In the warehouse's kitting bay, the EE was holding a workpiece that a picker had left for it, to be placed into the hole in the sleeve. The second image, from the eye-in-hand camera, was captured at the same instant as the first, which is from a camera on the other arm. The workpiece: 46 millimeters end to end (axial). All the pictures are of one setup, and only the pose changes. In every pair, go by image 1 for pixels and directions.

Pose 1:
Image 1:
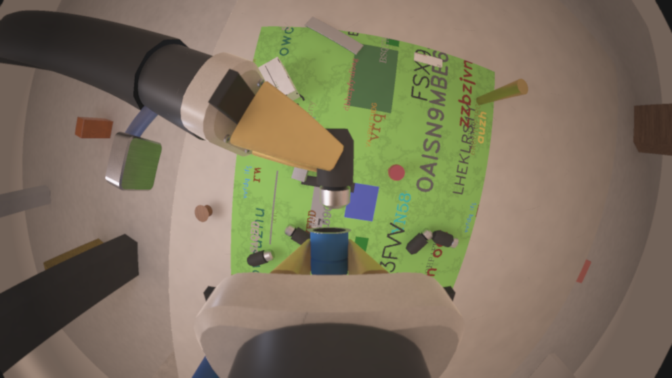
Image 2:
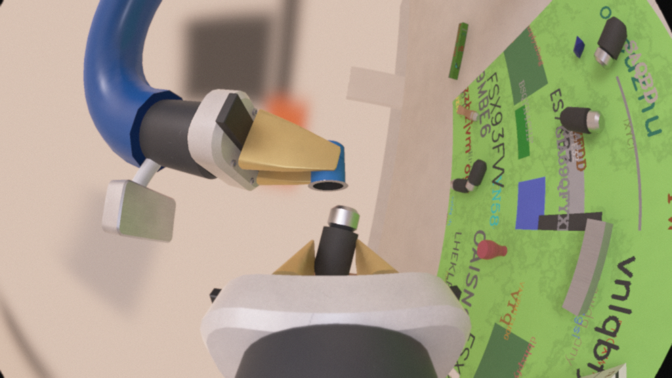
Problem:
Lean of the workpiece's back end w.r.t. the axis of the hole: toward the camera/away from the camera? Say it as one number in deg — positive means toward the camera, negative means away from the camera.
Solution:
+14
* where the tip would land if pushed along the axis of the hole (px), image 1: (334, 227)
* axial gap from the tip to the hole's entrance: 13 mm

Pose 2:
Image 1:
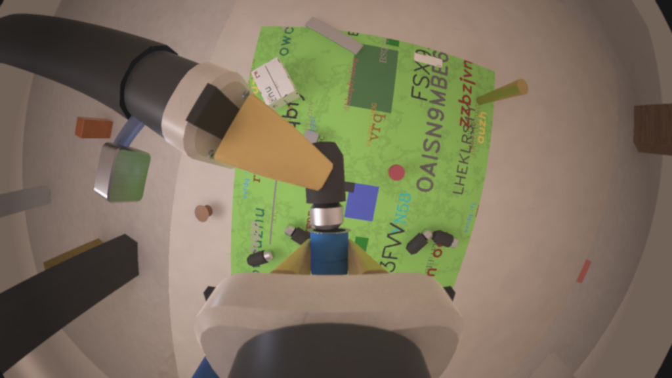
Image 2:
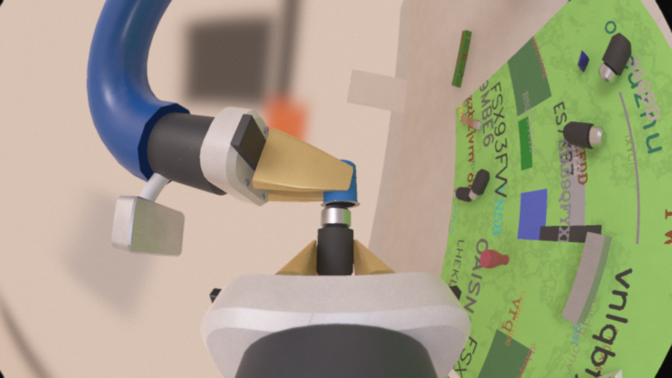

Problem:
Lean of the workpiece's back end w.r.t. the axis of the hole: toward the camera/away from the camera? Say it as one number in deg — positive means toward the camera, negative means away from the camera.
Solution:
+2
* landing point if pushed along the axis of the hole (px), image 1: (327, 230)
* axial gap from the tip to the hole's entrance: 2 mm
